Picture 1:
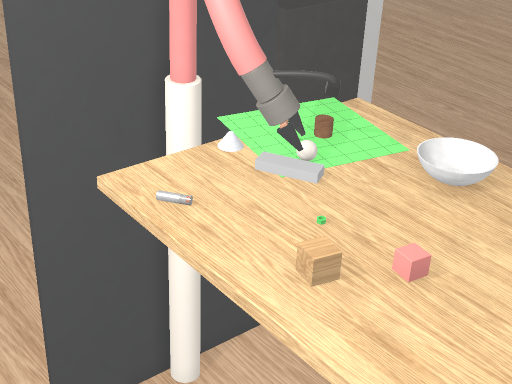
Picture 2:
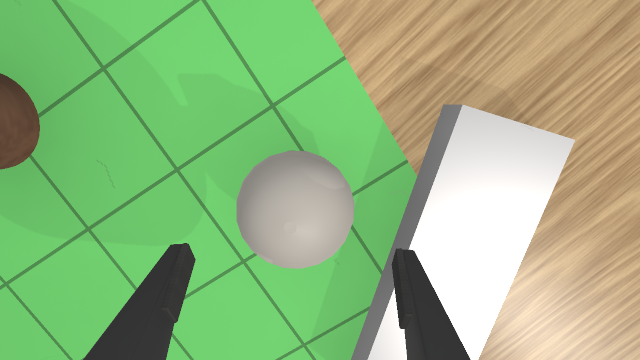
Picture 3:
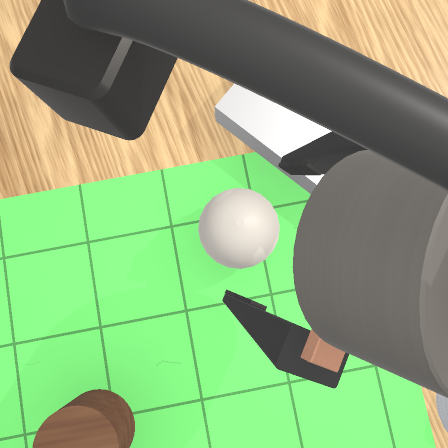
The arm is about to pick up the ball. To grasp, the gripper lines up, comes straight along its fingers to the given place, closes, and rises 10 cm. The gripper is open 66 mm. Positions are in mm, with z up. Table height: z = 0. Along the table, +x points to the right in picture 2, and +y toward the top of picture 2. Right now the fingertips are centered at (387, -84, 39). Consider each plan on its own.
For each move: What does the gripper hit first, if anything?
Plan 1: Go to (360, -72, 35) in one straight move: The ball
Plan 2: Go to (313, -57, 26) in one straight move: The ball
